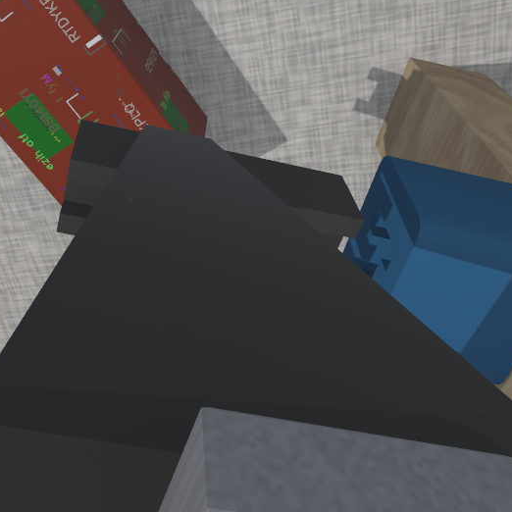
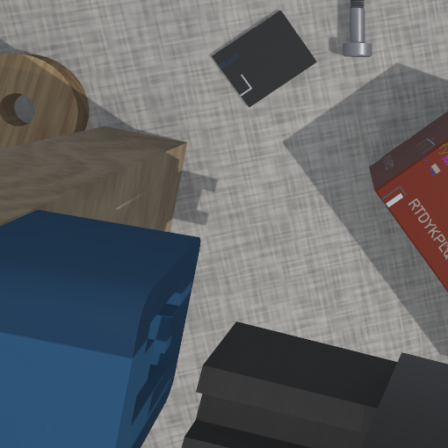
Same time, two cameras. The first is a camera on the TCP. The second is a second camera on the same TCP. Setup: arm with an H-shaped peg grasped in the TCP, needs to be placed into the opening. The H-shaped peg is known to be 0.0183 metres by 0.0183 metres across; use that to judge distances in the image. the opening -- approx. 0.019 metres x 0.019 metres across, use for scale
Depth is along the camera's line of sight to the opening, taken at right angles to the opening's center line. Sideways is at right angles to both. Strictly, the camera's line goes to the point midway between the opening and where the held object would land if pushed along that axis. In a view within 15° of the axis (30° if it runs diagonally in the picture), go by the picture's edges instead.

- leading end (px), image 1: (337, 228)
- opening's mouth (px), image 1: (370, 259)
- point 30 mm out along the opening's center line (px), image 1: (246, 231)
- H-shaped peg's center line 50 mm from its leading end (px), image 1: (125, 185)
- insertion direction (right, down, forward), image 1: [0.98, 0.22, -0.01]
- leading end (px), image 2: (209, 386)
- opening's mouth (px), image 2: (160, 346)
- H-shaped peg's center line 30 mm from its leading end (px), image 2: (361, 423)
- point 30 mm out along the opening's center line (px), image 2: (318, 368)
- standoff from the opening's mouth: 10.3 mm
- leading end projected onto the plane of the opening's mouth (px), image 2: (153, 379)
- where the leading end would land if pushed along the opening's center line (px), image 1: (380, 238)
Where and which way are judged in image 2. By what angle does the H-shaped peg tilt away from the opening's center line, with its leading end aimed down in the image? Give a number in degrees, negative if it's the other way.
-5.7
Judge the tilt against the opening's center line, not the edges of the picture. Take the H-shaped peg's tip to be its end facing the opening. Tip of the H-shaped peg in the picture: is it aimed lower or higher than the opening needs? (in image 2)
higher
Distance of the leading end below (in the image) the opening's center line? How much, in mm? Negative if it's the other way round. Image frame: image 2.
5.5
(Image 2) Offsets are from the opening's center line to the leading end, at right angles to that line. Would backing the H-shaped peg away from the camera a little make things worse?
Yes
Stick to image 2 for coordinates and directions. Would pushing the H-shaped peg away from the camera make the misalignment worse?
Yes
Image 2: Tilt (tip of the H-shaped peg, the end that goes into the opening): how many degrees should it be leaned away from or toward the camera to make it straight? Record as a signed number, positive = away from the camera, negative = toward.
-4.5°
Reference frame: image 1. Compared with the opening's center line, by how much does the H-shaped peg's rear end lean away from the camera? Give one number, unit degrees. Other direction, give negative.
-7.1
